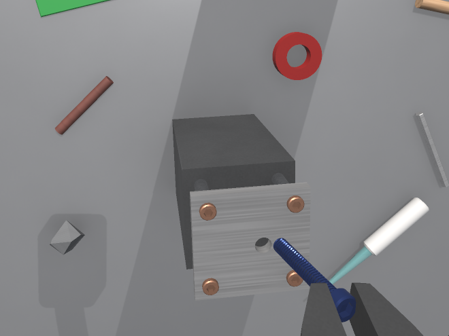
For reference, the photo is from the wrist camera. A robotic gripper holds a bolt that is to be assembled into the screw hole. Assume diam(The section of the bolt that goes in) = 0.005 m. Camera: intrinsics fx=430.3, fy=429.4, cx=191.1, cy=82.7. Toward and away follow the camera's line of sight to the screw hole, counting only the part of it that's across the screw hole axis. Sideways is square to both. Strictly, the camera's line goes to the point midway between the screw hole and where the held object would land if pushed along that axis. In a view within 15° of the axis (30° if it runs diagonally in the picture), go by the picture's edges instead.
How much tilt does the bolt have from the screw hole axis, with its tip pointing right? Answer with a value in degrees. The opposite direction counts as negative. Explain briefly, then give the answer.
Tip at [279, 244]
30 mm back along its center line: [340, 305]
If it were straight, that would be at [314, 310]
The difference has a component of 26.7 px right
At about 3.86 px/mm, that's 26.7 / 3.86 = 6.9 mm
Its back end leans asin(6.9 / 30) = 13° that way, so its tip points left
Final answer: -13
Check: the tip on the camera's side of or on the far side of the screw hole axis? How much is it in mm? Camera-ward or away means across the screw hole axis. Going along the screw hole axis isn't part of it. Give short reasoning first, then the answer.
Tip at [279, 244], screw hole at [263, 245]
Gap along the axis ≈ 8.8 mm
Pushed straight in, it lands at [271, 230]
Its miss has a component of 10.1 px towards the camera
Scale that way ≈ 2.55 px/mm
Offset = 10.1 / 2.55 = 4.0 mm
Final answer: 4.0 mm to the camera's side
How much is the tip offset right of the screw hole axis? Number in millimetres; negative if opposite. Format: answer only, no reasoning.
5.0
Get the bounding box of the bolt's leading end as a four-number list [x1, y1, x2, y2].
[272, 237, 285, 251]
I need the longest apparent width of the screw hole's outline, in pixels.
17
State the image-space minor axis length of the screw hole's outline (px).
15
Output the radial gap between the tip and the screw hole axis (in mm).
6.4
